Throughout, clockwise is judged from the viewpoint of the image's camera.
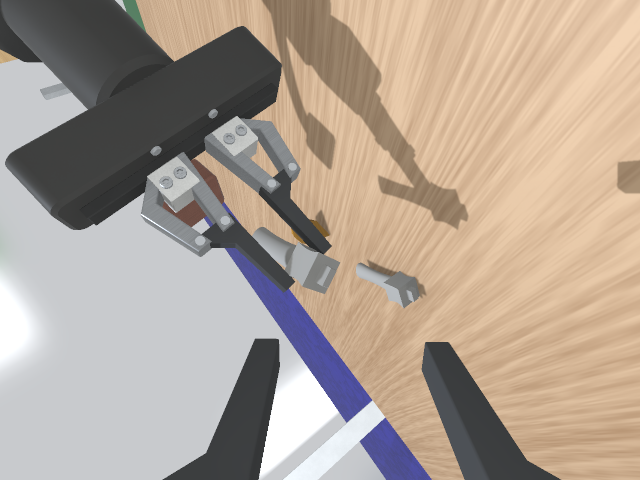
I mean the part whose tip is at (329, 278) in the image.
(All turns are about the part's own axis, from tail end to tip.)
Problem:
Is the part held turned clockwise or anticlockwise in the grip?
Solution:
anticlockwise
